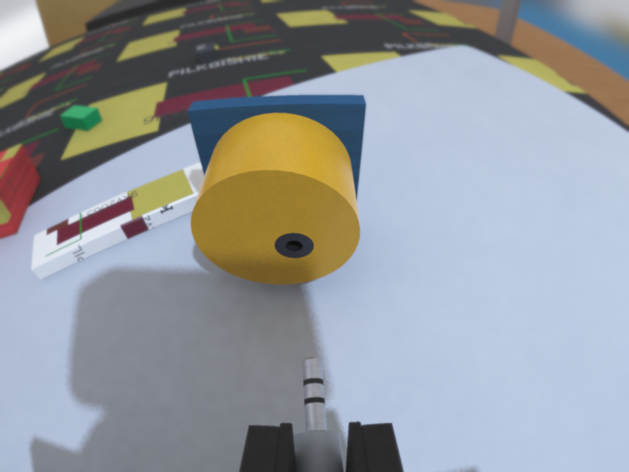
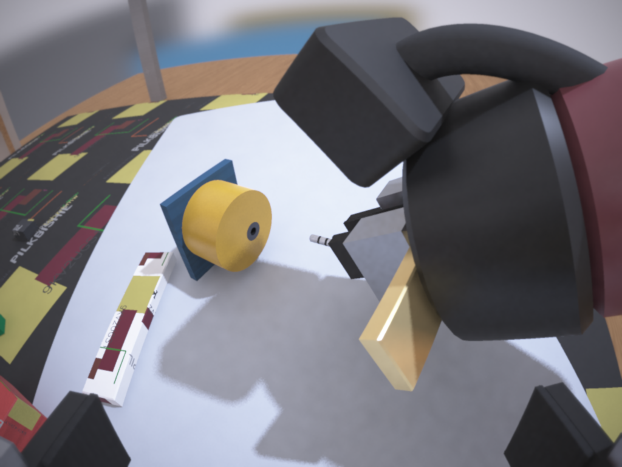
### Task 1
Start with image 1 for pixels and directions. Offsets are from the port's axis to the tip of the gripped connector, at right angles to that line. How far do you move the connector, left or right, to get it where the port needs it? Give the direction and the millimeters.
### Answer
4.0 mm left

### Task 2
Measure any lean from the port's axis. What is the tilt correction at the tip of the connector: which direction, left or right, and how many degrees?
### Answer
Right, 2.9°

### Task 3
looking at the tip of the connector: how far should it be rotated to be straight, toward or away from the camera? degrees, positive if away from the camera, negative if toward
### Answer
-1.9°

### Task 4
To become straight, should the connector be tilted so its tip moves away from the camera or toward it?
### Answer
It should be tilted so its tip moves toward the camera.

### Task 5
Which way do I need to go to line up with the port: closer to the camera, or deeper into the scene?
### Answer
Deeper into the scene.
